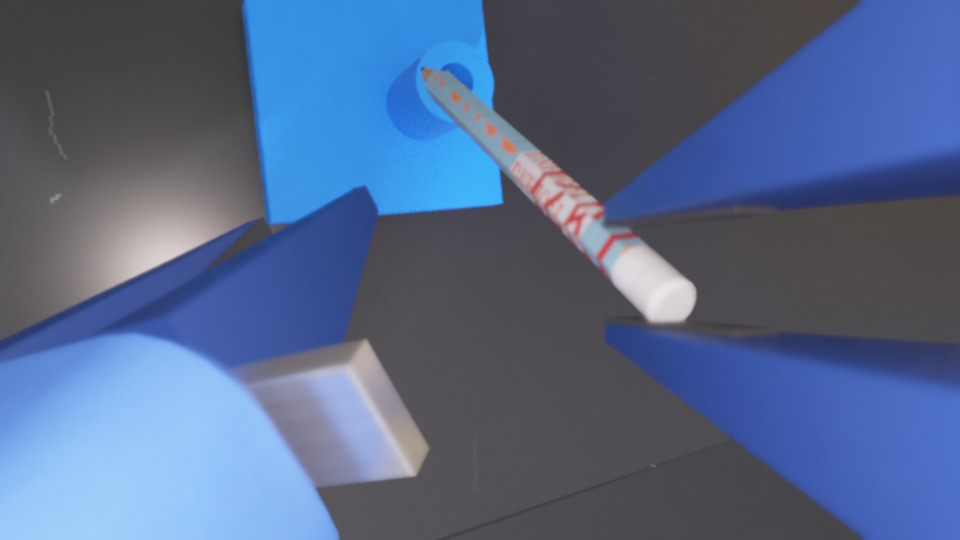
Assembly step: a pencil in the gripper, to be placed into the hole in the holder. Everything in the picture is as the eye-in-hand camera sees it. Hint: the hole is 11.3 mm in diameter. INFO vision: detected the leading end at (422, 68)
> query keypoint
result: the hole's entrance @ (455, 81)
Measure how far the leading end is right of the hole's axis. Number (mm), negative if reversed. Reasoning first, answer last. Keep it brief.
Leading end at (422, 68), hole at (455, 81)
Gap along the axis ≈ 9.8 mm
Pushed straight in, it lands at (412, 76)
Its miss has a component of 43.1 px left
Scale that way ≈ 3.27 px/mm
Offset = 43.1 / 3.27 = 13.2 mm
Answer: -13.2
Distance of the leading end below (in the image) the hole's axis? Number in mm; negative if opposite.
-0.5
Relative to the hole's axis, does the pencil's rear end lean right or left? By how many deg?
Right, 3 degrees
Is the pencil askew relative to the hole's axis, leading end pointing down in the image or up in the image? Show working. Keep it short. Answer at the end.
Leading end at (422, 68)
50 mm back along its center line: (485, 128)
If it were straight, that would be at (486, 15)
The difference has a component of 105.7 px down in the image
At about 4.4 px/mm, that's 105.7 / 4.4 = 24.0 mm
Its rear end leans asin(24.0 / 50) = 29° that way, so its leading end points up in the image
Answer: Up
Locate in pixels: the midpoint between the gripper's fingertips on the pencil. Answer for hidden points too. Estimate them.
(618, 272)
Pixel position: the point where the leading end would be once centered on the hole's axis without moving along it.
(466, 74)
